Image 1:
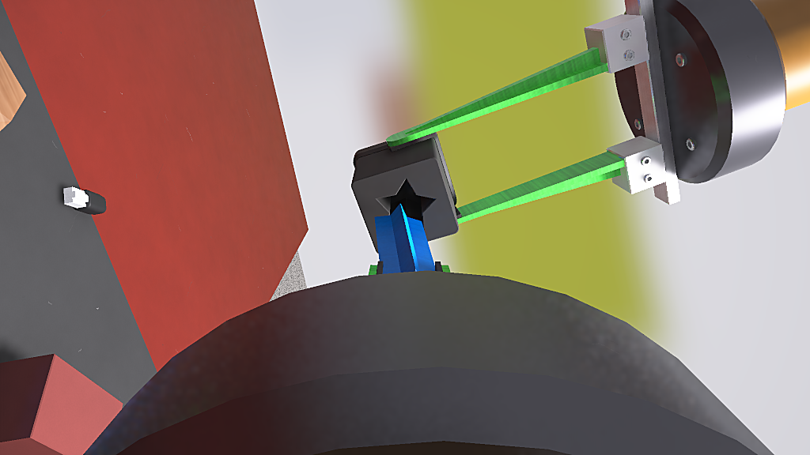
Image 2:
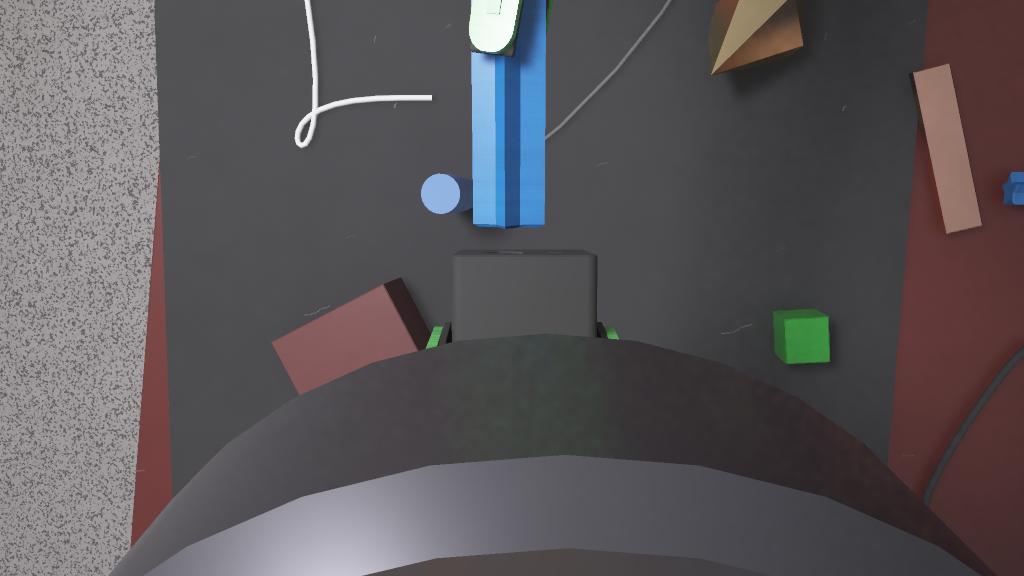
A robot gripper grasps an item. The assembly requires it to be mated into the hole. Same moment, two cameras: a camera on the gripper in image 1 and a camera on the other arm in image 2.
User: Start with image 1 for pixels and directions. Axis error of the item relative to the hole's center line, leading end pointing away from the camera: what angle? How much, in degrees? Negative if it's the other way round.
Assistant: 2
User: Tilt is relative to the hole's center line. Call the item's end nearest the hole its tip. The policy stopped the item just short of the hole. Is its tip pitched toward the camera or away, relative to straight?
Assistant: Its tip is pitched away from the camera.
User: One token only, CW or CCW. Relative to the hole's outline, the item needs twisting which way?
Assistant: CCW
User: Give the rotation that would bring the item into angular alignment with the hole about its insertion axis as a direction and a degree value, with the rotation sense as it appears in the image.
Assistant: anticlockwise 8 deg
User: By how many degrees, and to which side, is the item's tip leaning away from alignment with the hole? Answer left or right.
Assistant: 5 degrees, left
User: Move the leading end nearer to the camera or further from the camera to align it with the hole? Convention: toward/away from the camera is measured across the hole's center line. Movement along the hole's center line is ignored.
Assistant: nearer
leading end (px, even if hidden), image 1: (396, 225)
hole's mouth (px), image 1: (405, 207)
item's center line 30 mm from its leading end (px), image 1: (404, 261)
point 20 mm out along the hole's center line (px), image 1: (406, 230)
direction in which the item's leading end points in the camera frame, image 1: [-0.09, -0.39, 0.92]
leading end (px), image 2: (510, 225)
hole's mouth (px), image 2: (523, 252)
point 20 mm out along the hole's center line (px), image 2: (523, 167)
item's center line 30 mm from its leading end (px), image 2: (510, 99)
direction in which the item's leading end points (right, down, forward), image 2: [0.00, 0.98, 0.18]
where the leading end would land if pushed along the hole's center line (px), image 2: (510, 251)
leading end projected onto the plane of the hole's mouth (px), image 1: (397, 218)
